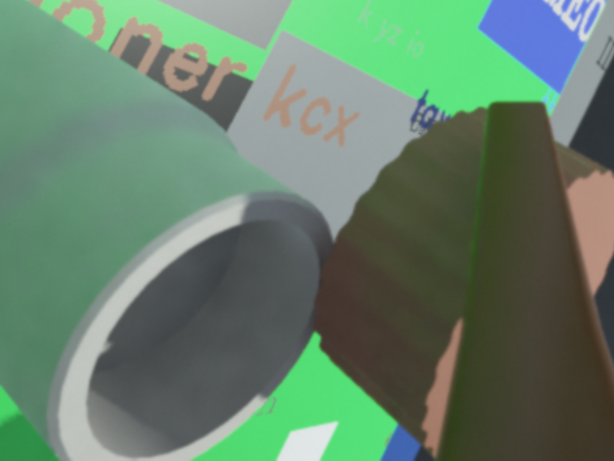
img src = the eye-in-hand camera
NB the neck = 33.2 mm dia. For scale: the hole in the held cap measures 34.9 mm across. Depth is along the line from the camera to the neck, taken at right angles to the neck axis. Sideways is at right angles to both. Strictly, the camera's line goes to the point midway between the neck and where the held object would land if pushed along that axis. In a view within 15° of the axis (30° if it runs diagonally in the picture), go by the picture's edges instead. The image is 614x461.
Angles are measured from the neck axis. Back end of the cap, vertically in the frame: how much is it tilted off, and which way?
3°, down
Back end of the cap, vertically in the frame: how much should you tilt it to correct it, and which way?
3°, up
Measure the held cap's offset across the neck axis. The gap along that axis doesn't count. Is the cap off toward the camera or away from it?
away
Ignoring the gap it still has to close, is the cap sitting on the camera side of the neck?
No
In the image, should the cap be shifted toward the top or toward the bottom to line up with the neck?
Toward the bottom
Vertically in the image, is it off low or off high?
High
